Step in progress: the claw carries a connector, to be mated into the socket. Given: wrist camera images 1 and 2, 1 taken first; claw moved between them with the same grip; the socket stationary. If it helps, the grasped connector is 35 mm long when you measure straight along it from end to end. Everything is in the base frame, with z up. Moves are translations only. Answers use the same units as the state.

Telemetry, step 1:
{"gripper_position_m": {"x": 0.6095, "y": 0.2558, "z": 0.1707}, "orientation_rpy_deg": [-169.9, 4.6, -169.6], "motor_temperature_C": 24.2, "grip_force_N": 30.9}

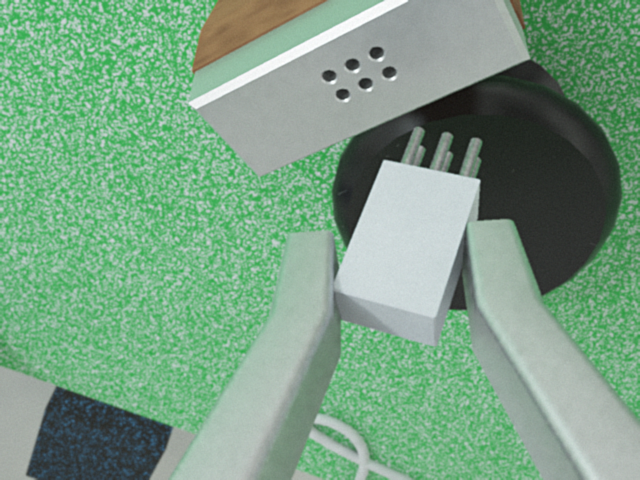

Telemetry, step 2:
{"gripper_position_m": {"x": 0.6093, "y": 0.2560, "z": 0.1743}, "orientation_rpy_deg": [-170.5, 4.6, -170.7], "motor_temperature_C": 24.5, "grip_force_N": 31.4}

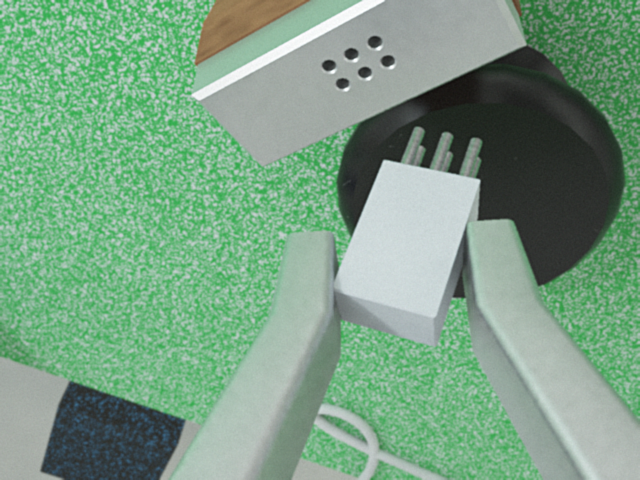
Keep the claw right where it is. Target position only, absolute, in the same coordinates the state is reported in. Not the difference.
{"x": 0.6093, "y": 0.2560, "z": 0.1743}

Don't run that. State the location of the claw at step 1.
{"x": 0.6095, "y": 0.2558, "z": 0.1707}

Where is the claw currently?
{"x": 0.6093, "y": 0.2560, "z": 0.1743}
